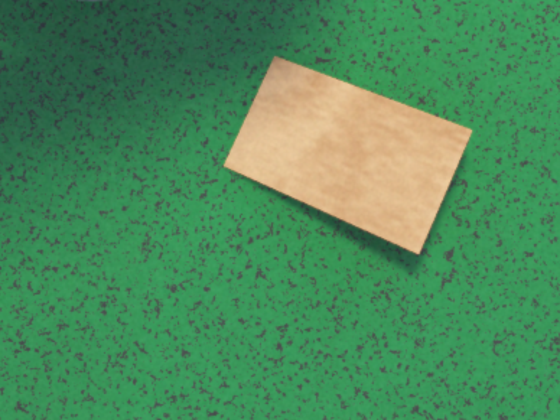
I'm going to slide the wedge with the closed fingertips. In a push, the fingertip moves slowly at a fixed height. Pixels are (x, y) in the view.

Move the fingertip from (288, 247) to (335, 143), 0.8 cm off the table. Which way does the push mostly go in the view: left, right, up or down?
up

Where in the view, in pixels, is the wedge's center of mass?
(371, 162)

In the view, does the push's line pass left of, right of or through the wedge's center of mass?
Left of it

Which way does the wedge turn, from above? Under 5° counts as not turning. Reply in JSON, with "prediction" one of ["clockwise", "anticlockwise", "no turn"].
{"prediction": "clockwise"}
